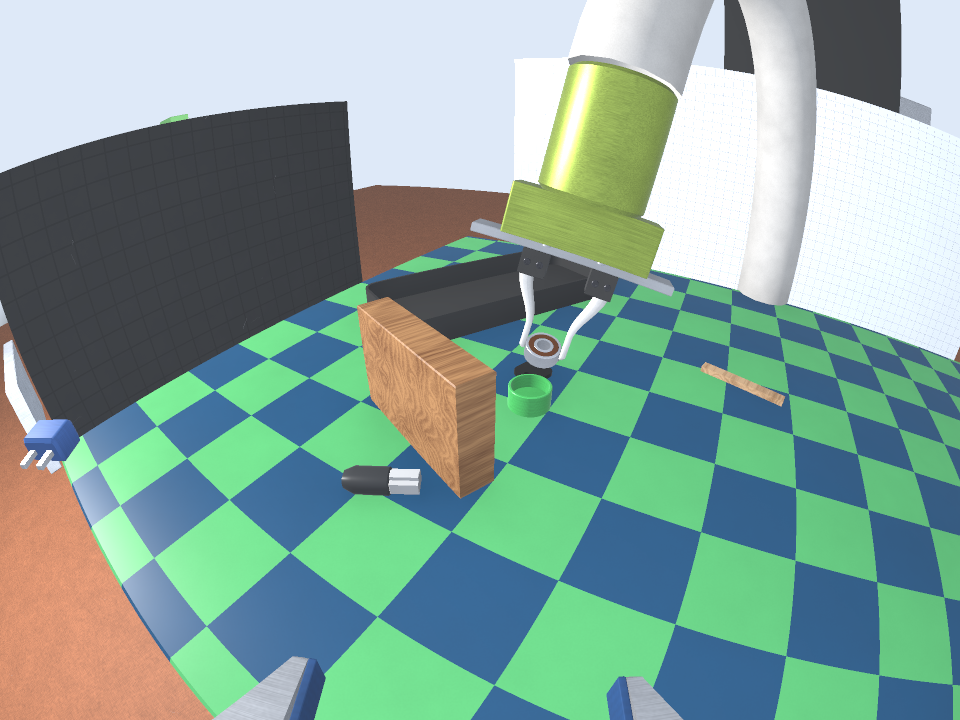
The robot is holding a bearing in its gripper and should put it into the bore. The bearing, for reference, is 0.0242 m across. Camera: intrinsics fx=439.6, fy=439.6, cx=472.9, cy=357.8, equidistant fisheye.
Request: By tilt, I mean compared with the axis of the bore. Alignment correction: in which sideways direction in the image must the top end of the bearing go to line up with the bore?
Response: Left
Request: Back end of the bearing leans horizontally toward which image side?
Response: Right
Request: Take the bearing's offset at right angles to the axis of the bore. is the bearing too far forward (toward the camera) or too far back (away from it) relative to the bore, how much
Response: too far back, 30.9 mm
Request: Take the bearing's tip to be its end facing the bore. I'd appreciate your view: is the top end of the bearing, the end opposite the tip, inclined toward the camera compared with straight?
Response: Yes
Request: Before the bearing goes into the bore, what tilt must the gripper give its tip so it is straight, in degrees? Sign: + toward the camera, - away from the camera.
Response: +17°
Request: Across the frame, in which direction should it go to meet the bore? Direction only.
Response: left
